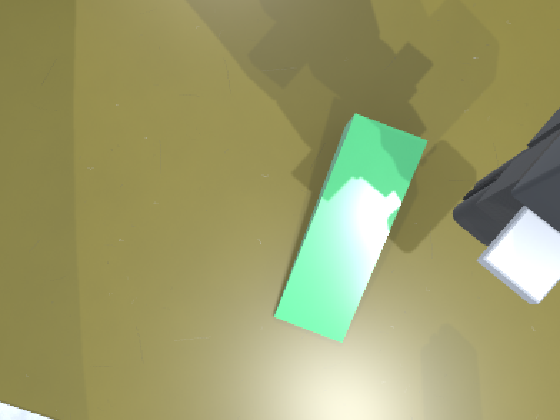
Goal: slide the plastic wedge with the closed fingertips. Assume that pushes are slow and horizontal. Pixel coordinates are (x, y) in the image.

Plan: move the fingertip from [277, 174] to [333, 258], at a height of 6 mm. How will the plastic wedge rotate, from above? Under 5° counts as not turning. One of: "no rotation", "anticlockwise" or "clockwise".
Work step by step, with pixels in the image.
In the image, it goes mostly down.
The center of mass is at [356, 206].
The push's line passes left of the center of mass.
Pushing down, left of the center of mass, turns it counterclockwise.
Answer: anticlockwise
